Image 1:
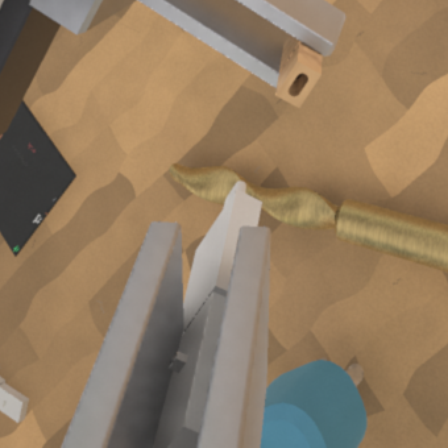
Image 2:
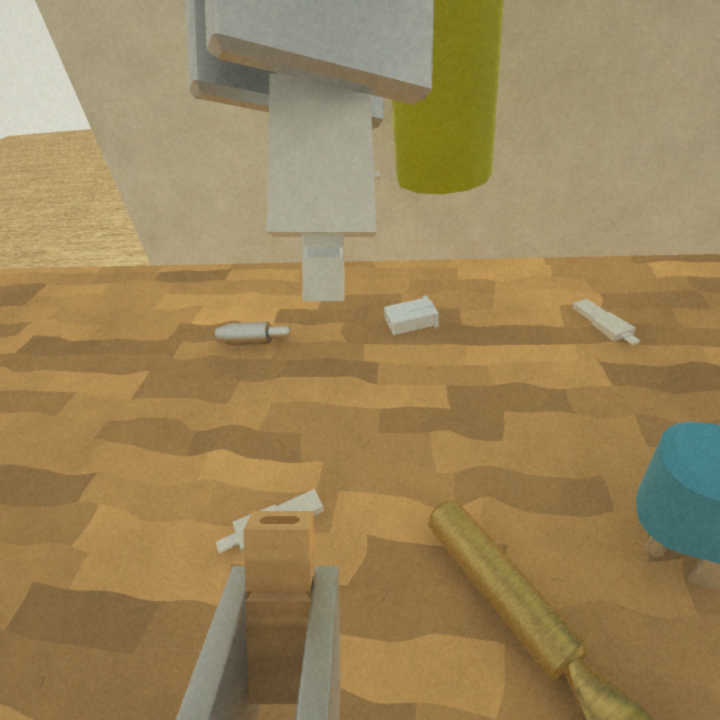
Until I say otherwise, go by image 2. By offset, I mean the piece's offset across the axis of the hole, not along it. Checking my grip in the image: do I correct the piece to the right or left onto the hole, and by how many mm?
Left, 5.3 mm

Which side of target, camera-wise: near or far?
Near.

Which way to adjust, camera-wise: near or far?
Far.

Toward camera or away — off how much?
5.7 mm toward the camera.
